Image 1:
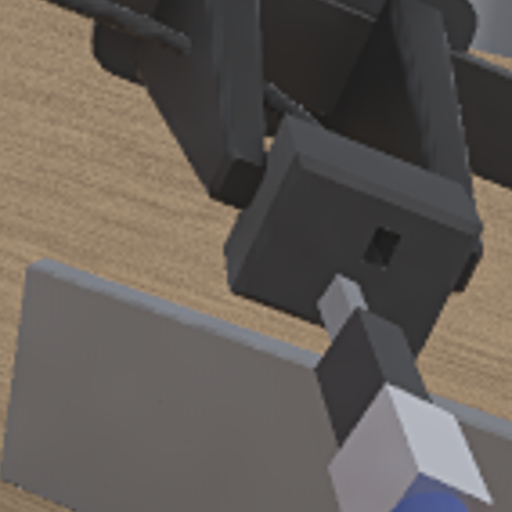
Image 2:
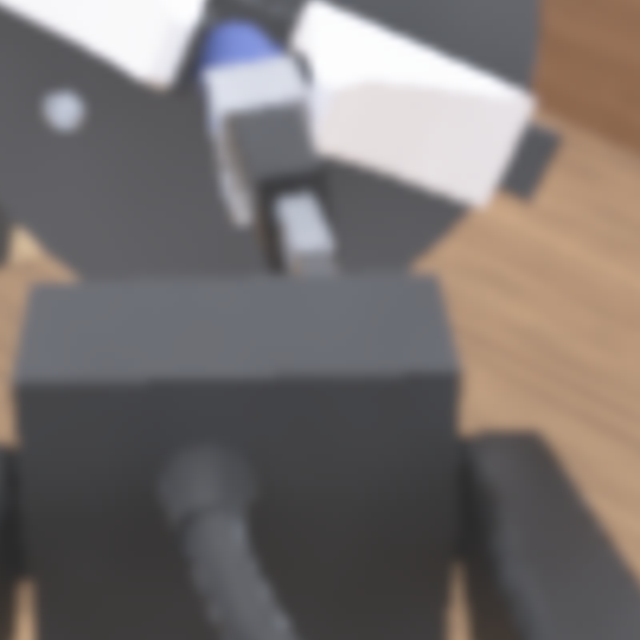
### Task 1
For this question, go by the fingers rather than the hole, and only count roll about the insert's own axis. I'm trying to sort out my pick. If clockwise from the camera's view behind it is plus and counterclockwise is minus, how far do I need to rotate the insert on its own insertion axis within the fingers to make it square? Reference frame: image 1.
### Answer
-32°
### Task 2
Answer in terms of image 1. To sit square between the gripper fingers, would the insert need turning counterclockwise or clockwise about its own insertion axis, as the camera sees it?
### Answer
Counterclockwise
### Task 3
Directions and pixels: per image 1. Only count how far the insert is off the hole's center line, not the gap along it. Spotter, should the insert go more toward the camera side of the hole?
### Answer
No
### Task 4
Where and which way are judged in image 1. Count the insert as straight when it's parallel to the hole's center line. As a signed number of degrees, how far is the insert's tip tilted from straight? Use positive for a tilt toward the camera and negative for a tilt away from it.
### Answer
+6°
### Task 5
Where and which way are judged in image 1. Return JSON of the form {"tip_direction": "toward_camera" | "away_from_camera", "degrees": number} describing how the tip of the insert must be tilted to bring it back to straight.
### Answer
{"tip_direction": "away_from_camera", "degrees": 6}
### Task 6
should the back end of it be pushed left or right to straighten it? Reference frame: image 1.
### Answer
left
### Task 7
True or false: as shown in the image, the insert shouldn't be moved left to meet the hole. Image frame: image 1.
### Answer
True
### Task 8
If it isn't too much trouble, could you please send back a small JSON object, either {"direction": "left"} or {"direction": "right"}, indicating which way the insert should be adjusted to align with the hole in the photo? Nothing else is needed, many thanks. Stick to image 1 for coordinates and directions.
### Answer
{"direction": "right"}
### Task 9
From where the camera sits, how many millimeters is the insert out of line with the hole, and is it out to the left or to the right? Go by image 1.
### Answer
7 mm, to the left
